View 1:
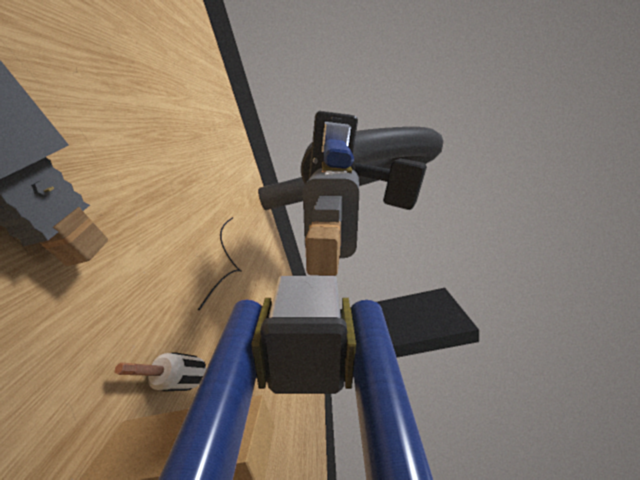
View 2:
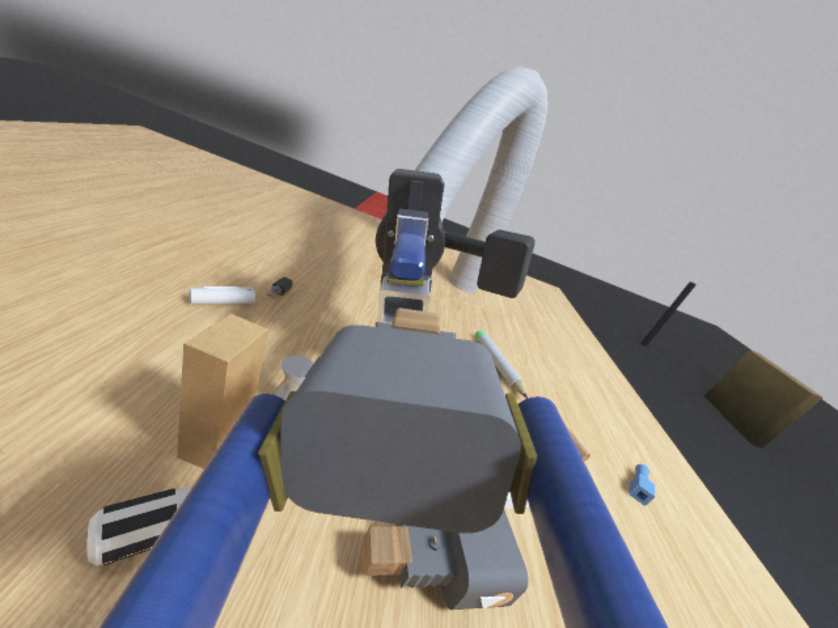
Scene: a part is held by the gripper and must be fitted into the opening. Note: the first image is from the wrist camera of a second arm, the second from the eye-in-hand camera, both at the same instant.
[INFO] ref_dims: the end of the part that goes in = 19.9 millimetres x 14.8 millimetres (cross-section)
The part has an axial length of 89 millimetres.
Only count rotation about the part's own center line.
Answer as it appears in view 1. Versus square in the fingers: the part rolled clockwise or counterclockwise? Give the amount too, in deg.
7 deg counterclockwise
